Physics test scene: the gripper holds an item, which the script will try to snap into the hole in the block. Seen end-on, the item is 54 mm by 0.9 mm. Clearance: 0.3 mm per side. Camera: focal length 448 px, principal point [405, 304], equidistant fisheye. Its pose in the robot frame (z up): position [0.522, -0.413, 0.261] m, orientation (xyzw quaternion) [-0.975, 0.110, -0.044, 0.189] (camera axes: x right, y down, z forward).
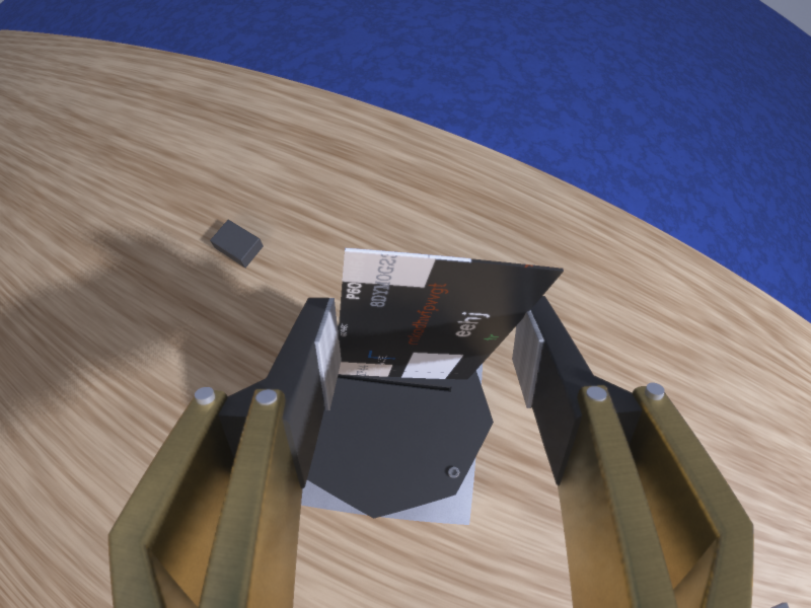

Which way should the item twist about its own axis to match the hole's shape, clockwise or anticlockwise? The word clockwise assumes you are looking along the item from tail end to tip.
clockwise
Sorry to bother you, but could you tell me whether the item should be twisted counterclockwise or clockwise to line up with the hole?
Clockwise
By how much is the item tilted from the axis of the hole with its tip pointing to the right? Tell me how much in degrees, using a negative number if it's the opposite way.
-7
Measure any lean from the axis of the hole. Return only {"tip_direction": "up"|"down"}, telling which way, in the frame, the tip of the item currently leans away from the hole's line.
{"tip_direction": "down"}
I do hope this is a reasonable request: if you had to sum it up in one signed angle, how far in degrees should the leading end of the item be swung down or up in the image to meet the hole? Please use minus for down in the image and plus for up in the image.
+6°
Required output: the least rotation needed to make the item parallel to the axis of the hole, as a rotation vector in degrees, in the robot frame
[4, -8, 0]
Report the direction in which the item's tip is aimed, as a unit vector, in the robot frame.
[-0.14, -0.07, -0.99]
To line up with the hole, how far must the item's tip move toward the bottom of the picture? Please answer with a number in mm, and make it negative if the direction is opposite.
-0.5
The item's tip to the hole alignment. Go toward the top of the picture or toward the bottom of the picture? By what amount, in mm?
0.5 mm up
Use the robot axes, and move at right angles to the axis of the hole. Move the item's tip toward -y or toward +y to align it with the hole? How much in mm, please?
2.0 mm +y
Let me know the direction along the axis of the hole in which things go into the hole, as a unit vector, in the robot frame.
[0.00, 0.00, -1.00]
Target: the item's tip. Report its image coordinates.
[402, 376]
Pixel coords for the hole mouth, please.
[387, 381]
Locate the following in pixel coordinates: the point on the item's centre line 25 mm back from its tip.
[414, 354]
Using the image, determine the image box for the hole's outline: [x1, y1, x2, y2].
[326, 372, 448, 390]
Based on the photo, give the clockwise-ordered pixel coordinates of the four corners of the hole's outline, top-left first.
[327, 372], [448, 387], [447, 390], [326, 375]
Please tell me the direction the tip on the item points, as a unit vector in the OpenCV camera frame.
[-0.16, 0.46, 0.87]
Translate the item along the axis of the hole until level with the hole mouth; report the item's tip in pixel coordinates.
[401, 383]
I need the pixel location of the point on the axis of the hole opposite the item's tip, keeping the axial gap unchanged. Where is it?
[387, 374]
